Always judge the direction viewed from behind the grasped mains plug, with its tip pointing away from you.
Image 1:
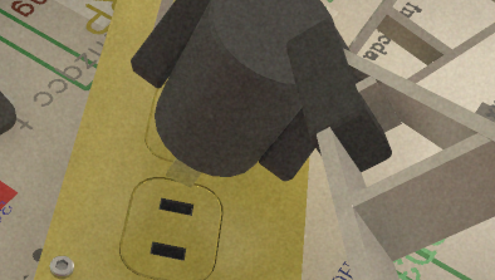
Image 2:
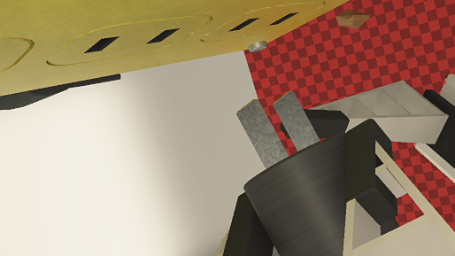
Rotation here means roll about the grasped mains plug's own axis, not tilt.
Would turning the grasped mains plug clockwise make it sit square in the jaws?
yes
